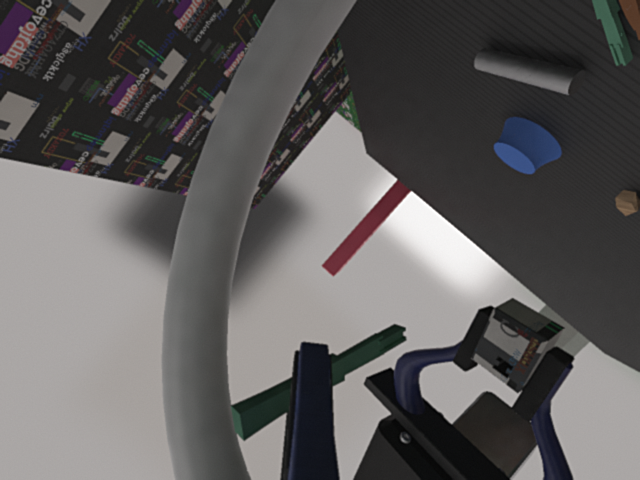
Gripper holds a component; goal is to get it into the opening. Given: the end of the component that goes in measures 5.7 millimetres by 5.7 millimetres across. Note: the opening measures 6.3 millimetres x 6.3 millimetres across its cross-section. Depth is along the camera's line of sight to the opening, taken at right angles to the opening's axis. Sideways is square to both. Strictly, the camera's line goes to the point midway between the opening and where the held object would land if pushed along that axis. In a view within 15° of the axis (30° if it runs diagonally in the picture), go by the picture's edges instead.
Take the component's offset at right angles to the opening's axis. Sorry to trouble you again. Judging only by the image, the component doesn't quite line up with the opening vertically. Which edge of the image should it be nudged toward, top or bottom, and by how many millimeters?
Bottom, 30 mm
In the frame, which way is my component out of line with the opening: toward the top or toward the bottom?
top
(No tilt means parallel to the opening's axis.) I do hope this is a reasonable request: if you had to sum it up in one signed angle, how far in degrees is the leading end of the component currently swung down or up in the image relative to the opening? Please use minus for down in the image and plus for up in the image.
+2°
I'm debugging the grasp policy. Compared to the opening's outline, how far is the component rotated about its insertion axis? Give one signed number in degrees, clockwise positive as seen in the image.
-22°
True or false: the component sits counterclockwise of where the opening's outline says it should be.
True.
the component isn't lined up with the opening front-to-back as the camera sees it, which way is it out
back, away from the camera
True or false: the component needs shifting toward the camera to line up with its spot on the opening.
True
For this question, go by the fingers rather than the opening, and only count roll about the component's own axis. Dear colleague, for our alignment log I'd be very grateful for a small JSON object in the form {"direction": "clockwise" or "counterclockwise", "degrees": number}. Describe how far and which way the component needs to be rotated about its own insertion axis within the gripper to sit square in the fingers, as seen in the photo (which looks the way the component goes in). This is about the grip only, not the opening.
{"direction": "clockwise", "degrees": 22}
